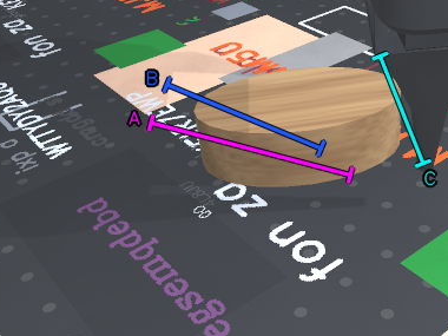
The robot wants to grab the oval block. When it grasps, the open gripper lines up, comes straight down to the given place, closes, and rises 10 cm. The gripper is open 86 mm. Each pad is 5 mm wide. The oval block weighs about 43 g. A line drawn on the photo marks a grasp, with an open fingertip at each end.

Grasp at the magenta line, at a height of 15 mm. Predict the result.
A finger catches its edge, and pushes it aside.
